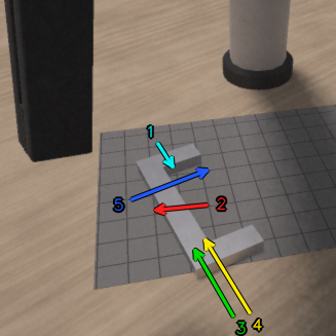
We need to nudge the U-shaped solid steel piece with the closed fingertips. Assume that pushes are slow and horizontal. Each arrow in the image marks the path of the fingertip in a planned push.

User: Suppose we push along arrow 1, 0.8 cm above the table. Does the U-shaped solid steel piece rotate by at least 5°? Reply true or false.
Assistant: false
